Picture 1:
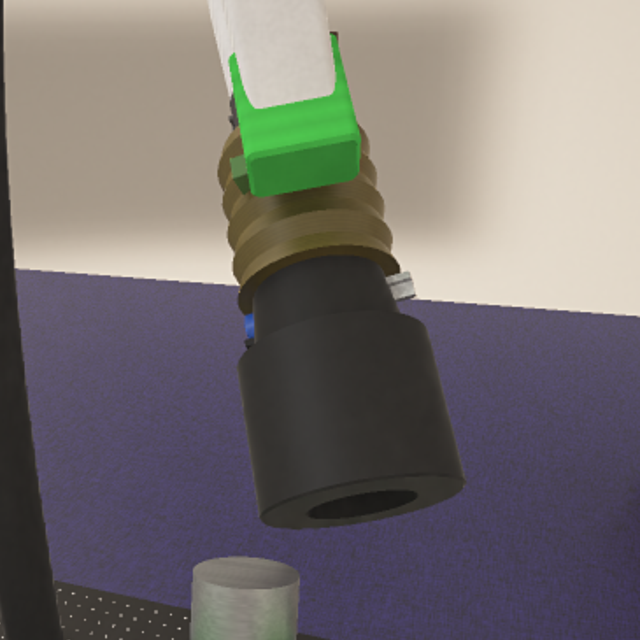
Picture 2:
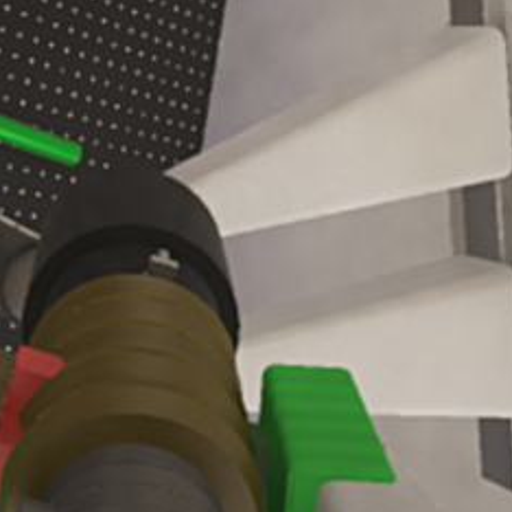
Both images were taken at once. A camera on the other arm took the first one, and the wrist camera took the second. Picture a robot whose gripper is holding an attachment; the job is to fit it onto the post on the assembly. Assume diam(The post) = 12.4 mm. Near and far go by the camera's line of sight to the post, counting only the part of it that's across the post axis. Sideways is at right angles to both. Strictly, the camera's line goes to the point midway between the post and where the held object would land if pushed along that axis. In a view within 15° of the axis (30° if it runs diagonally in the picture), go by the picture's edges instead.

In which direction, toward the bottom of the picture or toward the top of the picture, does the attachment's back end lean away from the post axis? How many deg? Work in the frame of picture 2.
down, 23 degrees
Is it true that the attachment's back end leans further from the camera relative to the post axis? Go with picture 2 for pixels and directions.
no
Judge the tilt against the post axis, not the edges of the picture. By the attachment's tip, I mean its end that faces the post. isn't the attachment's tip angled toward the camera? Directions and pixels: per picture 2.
no
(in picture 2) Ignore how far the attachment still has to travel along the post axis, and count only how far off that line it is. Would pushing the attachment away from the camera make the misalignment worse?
No
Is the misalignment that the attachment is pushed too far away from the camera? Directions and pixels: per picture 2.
No
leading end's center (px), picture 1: (362, 505)
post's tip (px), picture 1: (246, 572)
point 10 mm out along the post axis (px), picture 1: (250, 487)
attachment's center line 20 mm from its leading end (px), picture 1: (330, 350)
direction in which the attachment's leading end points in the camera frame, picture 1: [0.14, 0.92, -0.35]
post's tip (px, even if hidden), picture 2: (118, 339)
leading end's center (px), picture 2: (130, 256)
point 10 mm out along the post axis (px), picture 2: (149, 360)
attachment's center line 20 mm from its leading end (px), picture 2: (130, 332)
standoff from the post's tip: 8.3 mm
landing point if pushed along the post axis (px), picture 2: (106, 244)
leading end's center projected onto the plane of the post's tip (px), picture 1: (357, 575)
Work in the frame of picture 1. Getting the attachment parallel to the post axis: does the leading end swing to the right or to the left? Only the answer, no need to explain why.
left
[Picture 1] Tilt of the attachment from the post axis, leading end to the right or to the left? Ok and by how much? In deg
right, 13 degrees
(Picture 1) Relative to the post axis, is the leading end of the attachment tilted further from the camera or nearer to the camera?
nearer
